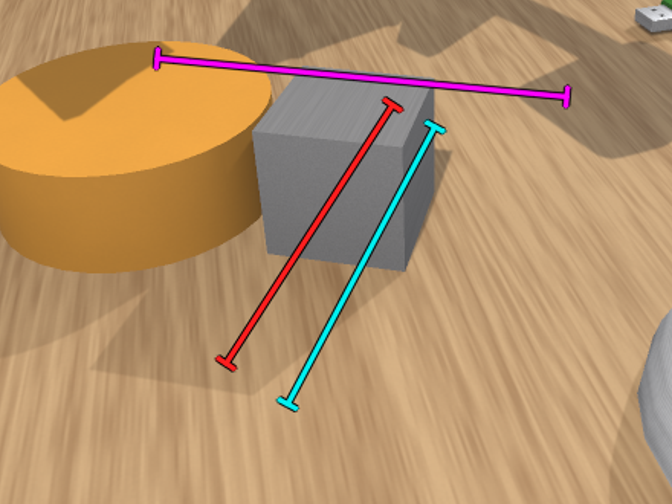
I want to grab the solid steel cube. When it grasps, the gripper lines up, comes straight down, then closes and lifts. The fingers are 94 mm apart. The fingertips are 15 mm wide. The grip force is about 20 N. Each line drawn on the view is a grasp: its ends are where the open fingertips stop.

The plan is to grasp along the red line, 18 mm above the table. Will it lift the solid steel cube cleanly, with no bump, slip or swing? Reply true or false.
true
